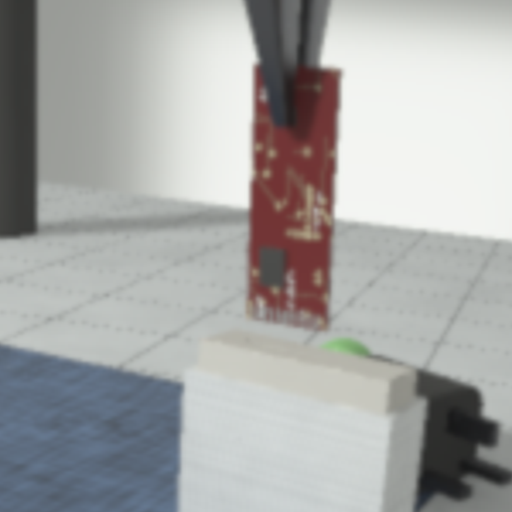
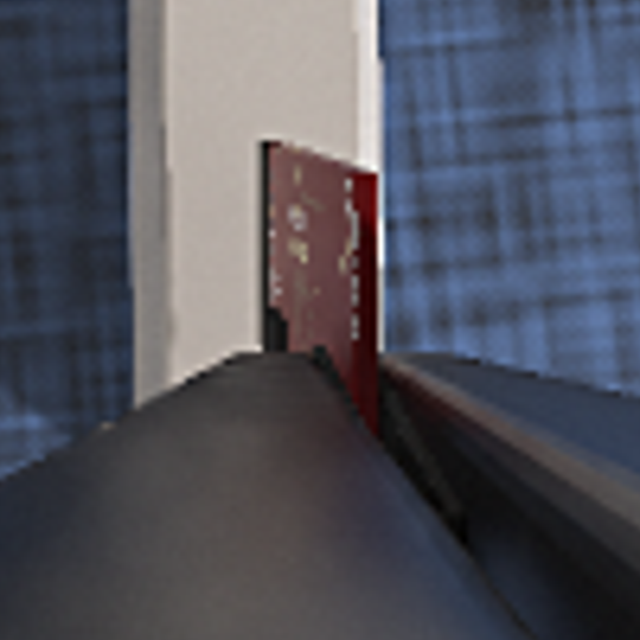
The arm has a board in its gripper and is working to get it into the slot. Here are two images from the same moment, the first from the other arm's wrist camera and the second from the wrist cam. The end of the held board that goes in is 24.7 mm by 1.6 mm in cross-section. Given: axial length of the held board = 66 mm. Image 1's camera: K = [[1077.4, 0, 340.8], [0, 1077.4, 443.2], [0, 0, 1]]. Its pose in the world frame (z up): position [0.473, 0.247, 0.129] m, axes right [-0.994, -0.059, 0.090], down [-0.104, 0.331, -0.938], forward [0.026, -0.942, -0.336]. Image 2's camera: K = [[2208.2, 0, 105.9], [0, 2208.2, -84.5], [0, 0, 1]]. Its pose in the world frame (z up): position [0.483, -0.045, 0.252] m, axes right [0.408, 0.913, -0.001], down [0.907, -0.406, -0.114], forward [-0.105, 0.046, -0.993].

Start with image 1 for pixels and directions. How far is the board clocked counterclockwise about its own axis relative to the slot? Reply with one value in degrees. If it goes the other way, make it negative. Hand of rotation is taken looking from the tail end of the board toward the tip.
-0.3
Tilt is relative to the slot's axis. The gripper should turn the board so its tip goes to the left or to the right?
So the tip goes to the left.
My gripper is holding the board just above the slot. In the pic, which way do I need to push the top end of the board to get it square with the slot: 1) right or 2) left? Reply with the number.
1
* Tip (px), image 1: (286, 324)
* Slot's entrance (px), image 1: (284, 349)
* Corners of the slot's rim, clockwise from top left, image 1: (243, 341), (247, 339), (327, 357), (323, 359)
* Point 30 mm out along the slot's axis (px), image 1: (293, 238)
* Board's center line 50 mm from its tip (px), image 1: (294, 132)
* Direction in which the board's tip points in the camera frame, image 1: [-0.06, 0.95, 0.32]
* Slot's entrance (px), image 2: (271, 284)
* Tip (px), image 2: (277, 288)
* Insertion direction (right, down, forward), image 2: [0.00, 0.11, 0.99]
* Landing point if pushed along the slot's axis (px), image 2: (271, 283)
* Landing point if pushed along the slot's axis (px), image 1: (284, 349)
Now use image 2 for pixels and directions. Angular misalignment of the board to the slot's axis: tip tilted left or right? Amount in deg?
0.0°
